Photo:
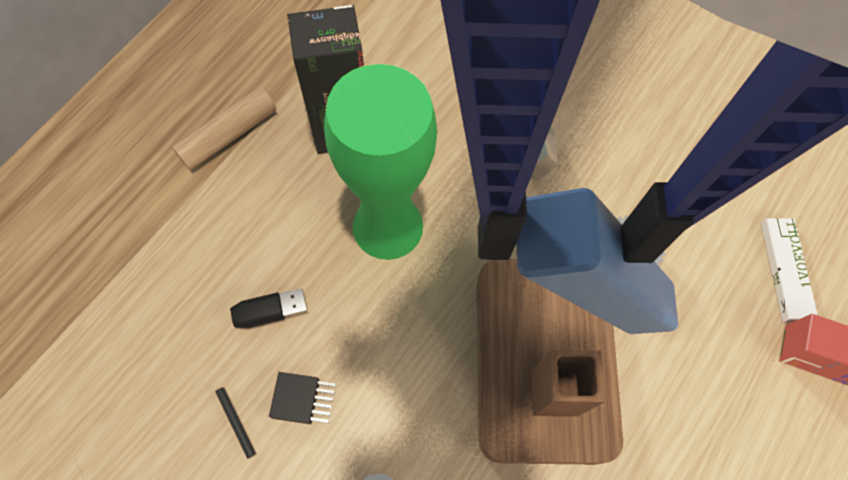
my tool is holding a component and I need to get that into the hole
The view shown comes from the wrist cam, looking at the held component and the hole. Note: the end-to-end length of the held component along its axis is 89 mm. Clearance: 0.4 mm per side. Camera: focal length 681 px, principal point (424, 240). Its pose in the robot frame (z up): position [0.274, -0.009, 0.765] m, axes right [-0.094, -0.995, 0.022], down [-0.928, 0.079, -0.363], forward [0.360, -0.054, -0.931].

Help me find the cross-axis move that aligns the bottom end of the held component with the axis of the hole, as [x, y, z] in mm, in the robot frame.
[-3.9, 0.7, 0.0]

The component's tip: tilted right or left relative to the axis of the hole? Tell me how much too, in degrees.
29 deg right

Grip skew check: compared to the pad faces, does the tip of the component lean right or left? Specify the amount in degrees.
29 deg right

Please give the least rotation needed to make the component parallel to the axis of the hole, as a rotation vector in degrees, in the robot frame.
[30, 3, 0]

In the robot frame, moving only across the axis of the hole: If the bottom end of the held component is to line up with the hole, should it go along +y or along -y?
+y

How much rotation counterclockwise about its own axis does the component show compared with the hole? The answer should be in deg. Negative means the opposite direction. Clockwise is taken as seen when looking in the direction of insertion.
0

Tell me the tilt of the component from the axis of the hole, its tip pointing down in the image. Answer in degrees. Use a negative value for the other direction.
-5

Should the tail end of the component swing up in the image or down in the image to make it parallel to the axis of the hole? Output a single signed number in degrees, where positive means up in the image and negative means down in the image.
5

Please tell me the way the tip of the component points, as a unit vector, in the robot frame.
[0.04, -0.50, -0.87]

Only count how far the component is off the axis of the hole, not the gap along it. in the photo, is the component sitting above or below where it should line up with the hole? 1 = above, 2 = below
1

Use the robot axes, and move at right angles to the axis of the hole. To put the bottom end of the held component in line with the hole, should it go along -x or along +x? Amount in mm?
3.9 mm -x
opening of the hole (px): (577, 375)
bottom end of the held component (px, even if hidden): (649, 307)
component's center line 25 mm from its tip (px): (630, 292)
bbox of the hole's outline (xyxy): [557, 355, 598, 395]
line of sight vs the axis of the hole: 17 deg
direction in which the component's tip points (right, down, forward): [0.47, 0.24, 0.85]
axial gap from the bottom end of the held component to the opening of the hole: 89.6 mm
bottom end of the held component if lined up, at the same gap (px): (649, 320)
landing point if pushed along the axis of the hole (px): (577, 365)
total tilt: 30 deg
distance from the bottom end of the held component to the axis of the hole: 4.0 mm
